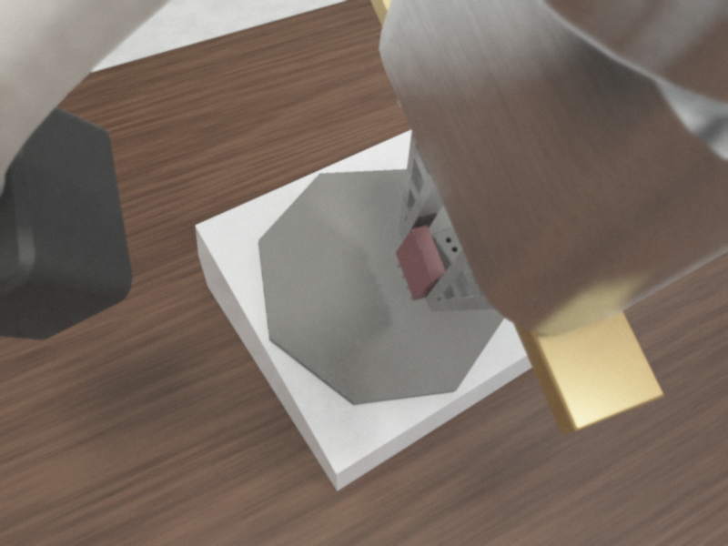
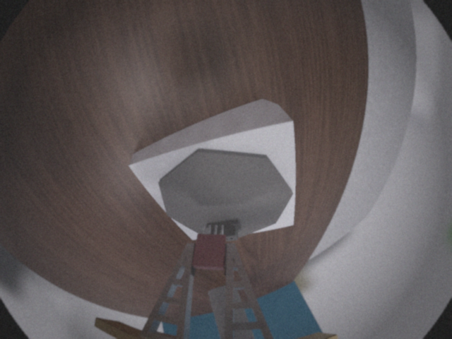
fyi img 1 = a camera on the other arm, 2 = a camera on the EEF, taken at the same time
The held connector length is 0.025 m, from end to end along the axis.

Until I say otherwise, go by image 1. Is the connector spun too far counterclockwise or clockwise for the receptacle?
Clockwise
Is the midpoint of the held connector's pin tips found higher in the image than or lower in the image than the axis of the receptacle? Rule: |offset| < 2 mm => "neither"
Lower
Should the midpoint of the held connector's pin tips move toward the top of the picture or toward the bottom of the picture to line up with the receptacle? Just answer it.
Up
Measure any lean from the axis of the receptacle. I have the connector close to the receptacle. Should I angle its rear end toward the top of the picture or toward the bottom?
Top
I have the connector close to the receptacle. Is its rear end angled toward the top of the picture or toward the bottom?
Bottom
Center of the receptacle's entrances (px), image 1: (458, 254)
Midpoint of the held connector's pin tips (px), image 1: (405, 282)
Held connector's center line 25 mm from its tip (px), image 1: (429, 252)
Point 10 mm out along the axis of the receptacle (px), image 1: (468, 240)
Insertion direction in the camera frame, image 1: [-0.19, 0.35, 0.92]
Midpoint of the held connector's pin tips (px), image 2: (213, 225)
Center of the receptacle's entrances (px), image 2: (223, 239)
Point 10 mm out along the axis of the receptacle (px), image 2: (223, 253)
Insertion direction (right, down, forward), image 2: [0.01, -0.63, 0.77]
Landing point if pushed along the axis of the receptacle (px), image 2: (213, 224)
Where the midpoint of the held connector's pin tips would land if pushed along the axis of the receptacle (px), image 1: (405, 282)
